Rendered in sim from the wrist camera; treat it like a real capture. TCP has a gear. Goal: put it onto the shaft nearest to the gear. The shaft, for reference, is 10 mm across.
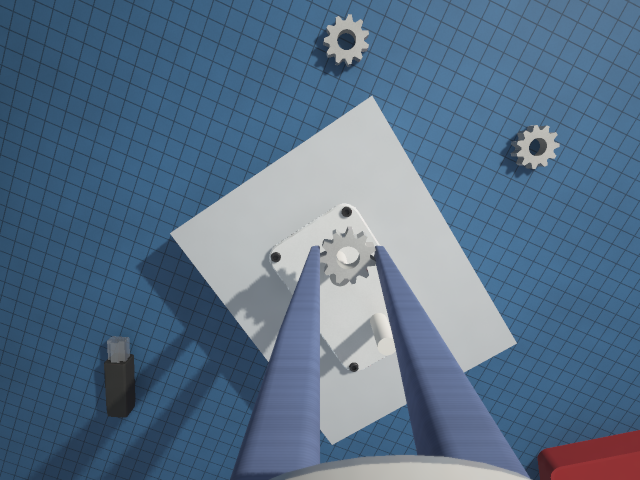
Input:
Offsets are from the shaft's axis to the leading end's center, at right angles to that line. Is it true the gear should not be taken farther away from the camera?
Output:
No

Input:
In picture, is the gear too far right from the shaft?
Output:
Yes
